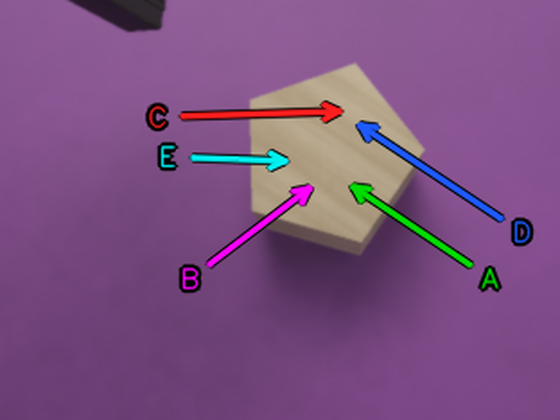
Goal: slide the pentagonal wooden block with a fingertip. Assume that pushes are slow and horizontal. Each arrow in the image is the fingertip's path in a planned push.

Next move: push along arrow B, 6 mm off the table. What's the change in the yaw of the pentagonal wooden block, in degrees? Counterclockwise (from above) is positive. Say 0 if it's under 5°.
0
